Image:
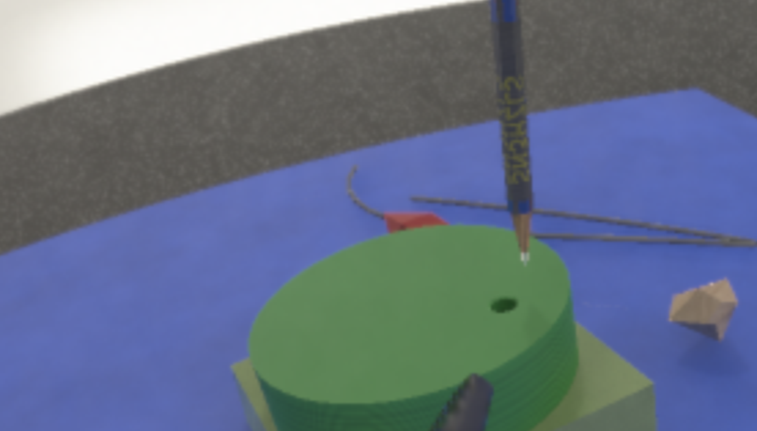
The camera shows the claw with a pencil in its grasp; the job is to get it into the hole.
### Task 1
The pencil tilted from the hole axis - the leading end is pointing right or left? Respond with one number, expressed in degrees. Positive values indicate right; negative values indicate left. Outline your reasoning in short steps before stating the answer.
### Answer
Leading end at [525, 265]
50 mm back along its center line: [511, 96]
If it were straight, that would be at [502, 99]
The difference has a component of 9.9 px right
At about 3.92 px/mm, that's 9.9 / 3.92 = 2.5 mm
Its back end leans asin(2.5 / 50) = 3° that way, so its leading end points left
=> -3

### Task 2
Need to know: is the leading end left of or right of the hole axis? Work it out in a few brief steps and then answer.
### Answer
Leading end at [525, 265], hole at [503, 304]
Gap along the axis ≈ 9.8 mm
Pushed straight in, it lands at [529, 294]
Its miss has a component of 27.3 px right
Scale that way ≈ 3.5 px/mm
Offset = 27.3 / 3.5 = 7.8 mm
=> Right

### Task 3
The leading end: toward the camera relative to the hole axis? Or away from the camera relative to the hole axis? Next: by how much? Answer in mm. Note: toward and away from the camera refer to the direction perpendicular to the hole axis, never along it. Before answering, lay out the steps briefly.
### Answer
Leading end at [525, 265], hole at [503, 304]
Gap along the axis ≈ 9.8 mm
Pushed straight in, it lands at [529, 294]
Its miss has a component of 5.3 px away from the camera
Scale that way ≈ 1.77 px/mm
Offset = 5.3 / 1.77 = 3.0 mm
=> Away, 3.0 mm
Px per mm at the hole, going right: 3.5
